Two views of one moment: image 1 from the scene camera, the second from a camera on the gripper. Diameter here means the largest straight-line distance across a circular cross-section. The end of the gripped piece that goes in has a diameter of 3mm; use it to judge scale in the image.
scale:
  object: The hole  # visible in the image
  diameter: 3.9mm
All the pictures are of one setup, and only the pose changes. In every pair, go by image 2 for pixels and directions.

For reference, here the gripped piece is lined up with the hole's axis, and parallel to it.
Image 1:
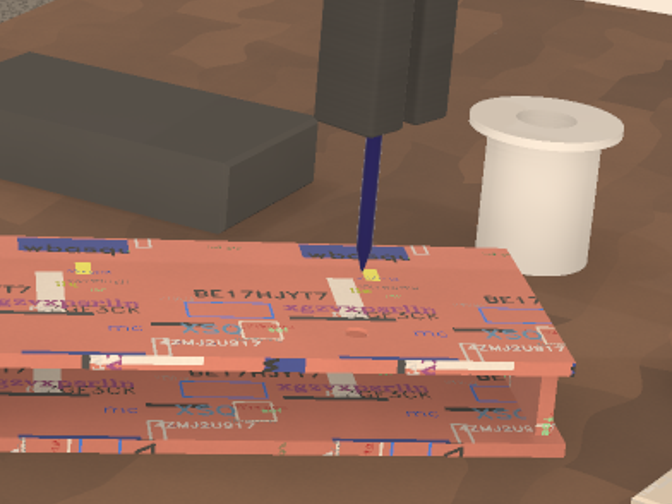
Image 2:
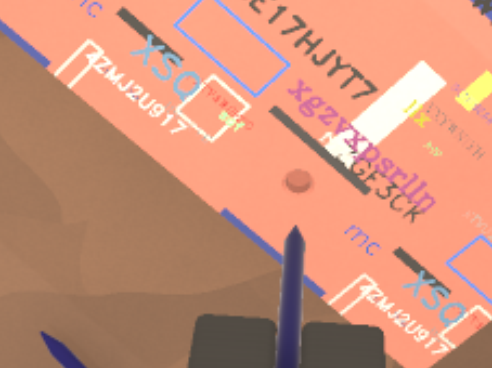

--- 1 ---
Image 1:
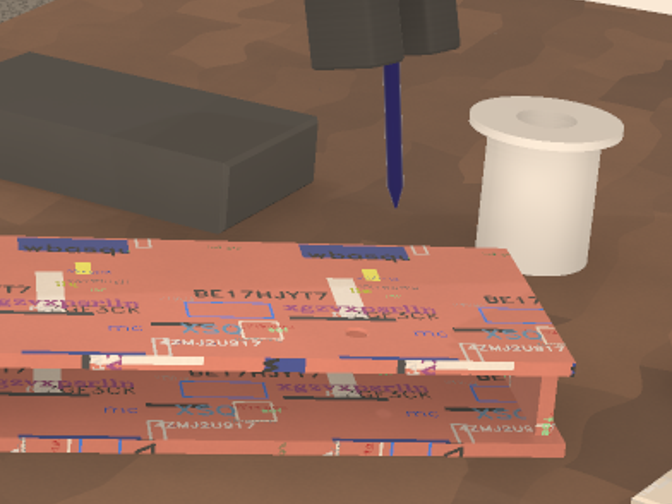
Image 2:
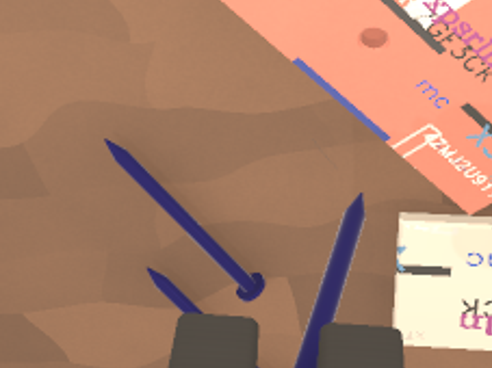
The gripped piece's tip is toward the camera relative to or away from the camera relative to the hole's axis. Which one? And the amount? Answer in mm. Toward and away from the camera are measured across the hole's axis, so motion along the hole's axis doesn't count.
Away, 6.3 mm
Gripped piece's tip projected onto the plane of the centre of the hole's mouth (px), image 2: (367, 72)

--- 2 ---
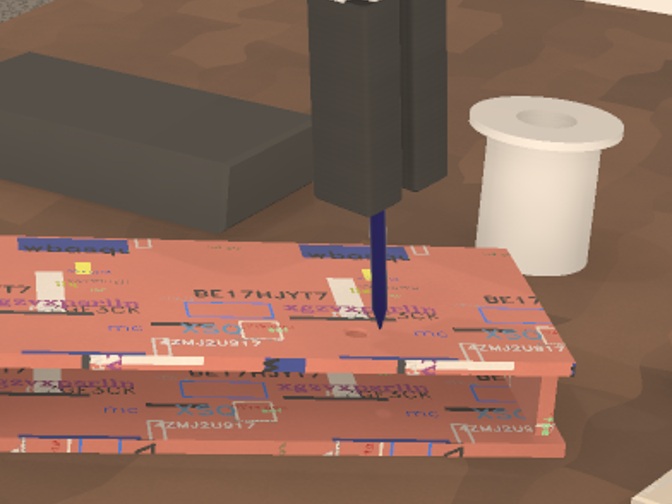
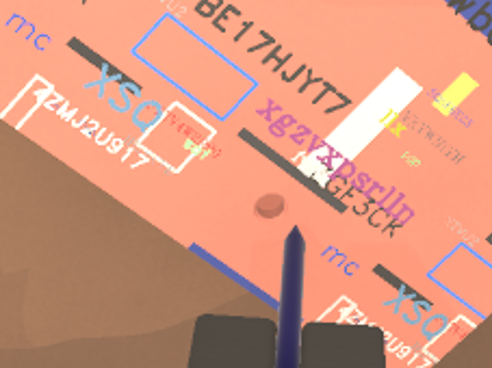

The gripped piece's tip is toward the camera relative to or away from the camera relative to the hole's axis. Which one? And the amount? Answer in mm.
Away, 3.4 mm
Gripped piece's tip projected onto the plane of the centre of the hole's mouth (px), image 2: (295, 223)
